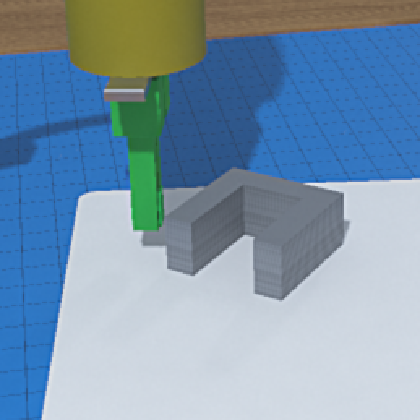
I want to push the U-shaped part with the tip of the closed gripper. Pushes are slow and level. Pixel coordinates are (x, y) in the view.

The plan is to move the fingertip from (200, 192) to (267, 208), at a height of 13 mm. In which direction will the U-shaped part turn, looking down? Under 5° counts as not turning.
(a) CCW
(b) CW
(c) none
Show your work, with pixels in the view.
In the view, it goes mostly right.
The center of mass is at (261, 226). Projected to the push's height, it's at (261, 232).
The push's line passes above the center of mass.
Pushing right, above the center of mass, turns it clockwise.
Answer: b
